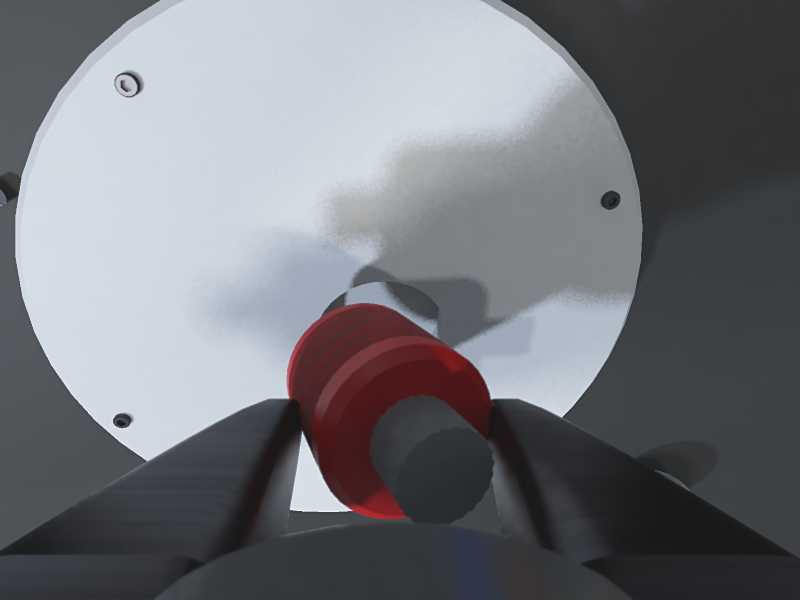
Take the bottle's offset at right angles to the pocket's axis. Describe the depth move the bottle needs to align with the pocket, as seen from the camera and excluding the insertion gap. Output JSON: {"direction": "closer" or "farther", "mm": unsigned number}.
{"direction": "farther", "mm": 2.7}
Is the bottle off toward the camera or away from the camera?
toward the camera
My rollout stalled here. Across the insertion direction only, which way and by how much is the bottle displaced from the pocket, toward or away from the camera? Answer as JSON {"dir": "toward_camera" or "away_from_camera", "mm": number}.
{"dir": "toward_camera", "mm": 2.7}
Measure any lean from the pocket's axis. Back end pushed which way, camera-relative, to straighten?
Away from the camera.
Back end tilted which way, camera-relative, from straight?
Toward the camera.
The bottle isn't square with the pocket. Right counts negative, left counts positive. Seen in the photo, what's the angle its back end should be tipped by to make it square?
15.8°
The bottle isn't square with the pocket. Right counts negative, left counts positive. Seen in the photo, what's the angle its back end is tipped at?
-15.8°
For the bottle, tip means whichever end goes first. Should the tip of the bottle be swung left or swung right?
It should be swung right.
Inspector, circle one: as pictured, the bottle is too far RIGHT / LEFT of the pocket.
Left
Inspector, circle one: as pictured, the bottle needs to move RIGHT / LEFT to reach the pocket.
Right
